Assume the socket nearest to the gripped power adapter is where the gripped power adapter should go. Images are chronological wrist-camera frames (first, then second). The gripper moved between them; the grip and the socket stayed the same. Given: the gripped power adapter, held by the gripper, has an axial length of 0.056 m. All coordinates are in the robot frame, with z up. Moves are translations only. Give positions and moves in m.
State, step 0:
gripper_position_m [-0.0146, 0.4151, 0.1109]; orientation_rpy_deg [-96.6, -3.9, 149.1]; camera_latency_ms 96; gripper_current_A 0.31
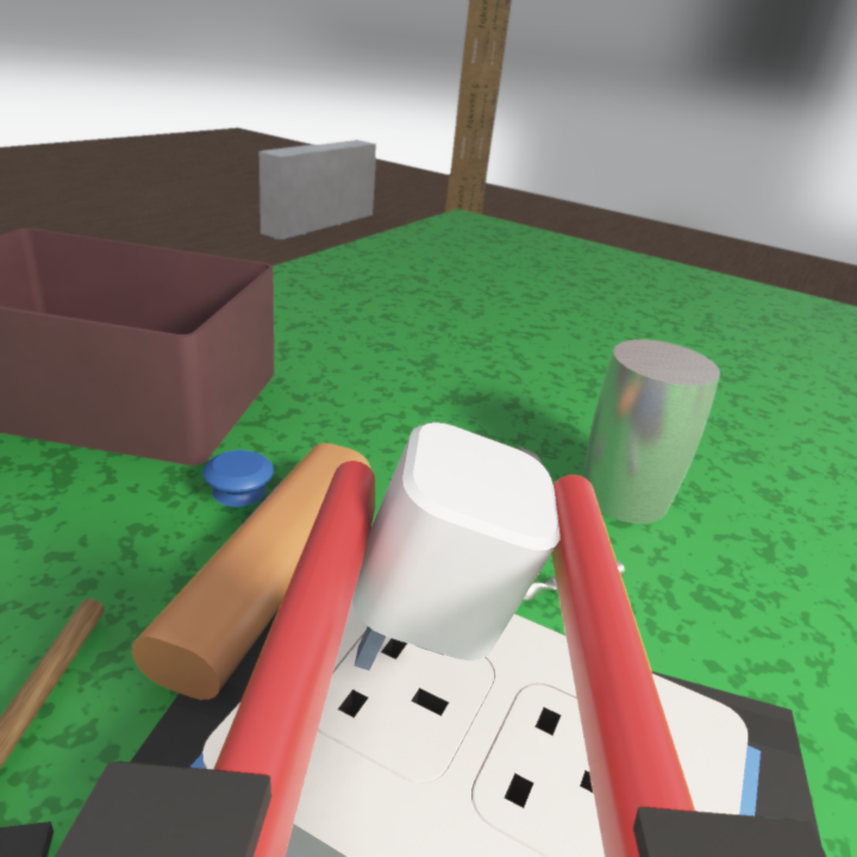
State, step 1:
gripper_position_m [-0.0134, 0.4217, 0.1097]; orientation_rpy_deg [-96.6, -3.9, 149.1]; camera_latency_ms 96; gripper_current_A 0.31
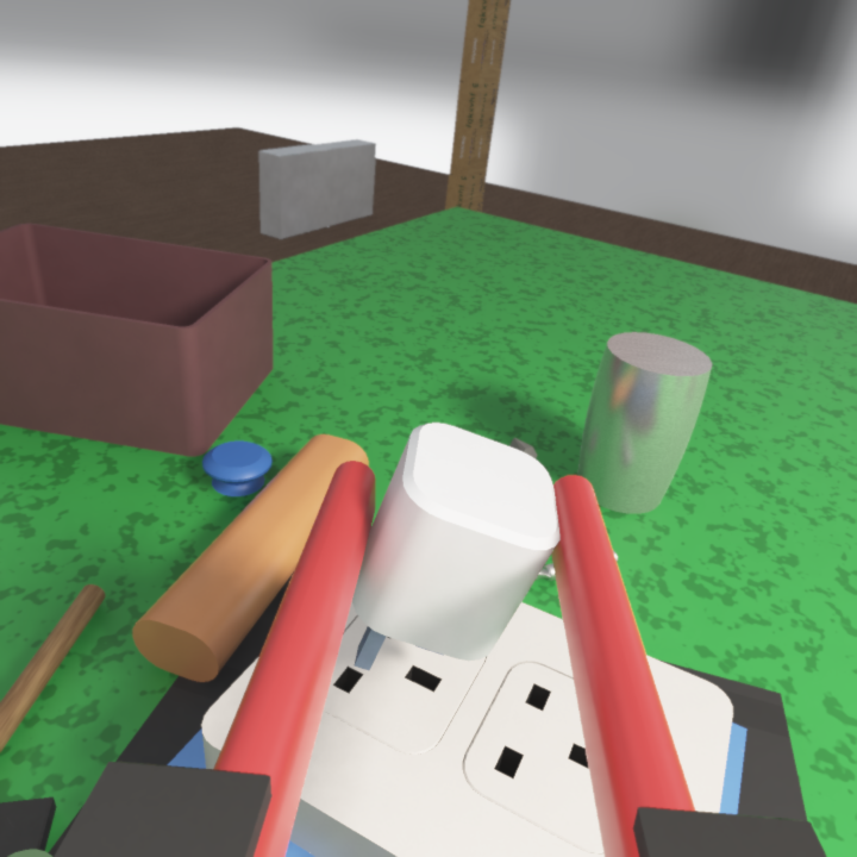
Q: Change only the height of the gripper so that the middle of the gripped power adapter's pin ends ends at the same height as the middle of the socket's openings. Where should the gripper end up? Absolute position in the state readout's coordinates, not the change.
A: [-0.0134, 0.4217, 0.0974]
